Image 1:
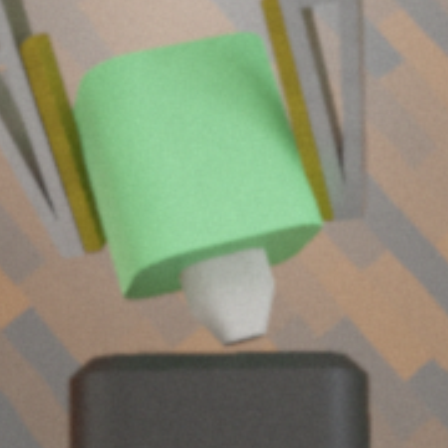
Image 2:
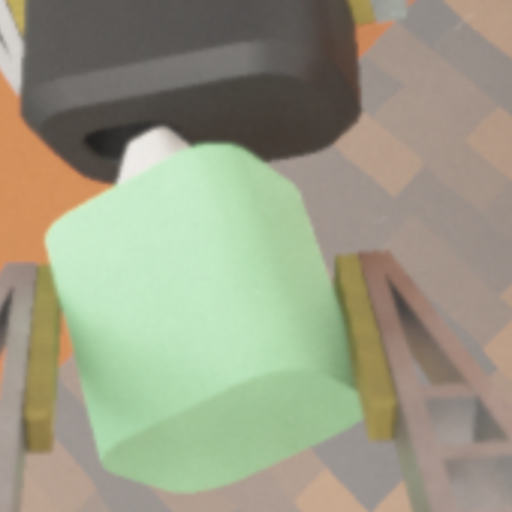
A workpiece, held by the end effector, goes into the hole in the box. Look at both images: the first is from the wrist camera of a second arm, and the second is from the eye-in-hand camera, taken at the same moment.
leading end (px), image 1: [244, 340]
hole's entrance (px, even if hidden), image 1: [271, 362]
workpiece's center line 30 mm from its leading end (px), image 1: [175, 111]
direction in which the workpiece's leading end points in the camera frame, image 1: [0.28, 0.94, -0.21]
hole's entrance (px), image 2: [134, 143]
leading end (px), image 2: [151, 142]
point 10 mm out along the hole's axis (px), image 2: [133, 226]
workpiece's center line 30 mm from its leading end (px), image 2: [226, 393]
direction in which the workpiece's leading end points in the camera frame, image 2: [-0.25, -0.78, 0.58]
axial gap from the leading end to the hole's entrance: 2.3 mm
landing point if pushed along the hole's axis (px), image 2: [151, 123]
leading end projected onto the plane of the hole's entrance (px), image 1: [244, 359]
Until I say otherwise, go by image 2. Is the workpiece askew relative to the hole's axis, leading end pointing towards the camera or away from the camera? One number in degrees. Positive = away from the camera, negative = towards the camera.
6
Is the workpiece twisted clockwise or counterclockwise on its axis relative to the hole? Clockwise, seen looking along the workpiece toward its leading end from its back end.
counterclockwise
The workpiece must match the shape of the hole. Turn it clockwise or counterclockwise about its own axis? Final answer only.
clockwise
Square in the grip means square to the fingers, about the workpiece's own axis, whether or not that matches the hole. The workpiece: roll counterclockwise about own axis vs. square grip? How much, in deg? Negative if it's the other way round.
32
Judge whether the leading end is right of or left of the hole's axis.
right
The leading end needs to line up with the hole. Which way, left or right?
left
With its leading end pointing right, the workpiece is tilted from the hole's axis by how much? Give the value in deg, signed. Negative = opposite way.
-14
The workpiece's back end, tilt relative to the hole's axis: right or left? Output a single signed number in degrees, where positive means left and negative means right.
-14
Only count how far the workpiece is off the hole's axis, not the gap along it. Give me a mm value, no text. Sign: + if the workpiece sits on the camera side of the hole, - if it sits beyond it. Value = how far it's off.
4.7
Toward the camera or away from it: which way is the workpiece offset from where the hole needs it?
Toward
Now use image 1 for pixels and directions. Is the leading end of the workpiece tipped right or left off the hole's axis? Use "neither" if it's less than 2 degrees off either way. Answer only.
right
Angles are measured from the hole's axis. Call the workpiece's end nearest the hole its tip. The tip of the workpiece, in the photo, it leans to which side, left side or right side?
right
